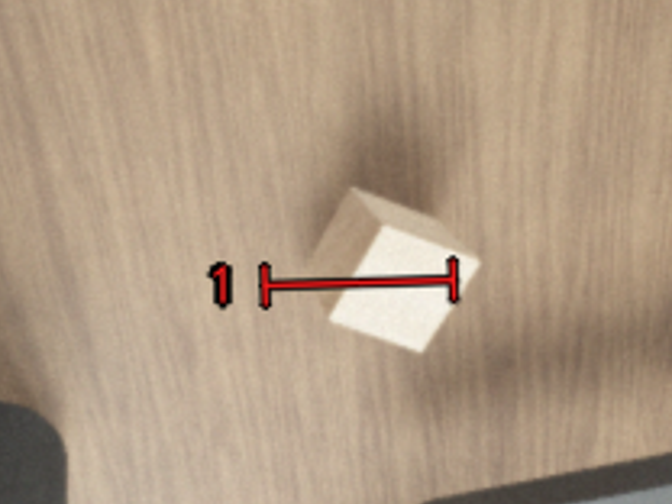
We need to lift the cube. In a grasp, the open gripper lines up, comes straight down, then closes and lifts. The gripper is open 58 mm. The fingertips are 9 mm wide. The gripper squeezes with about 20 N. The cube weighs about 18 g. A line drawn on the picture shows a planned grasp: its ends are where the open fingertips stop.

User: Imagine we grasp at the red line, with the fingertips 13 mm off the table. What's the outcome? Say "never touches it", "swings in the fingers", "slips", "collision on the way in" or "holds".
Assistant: holds
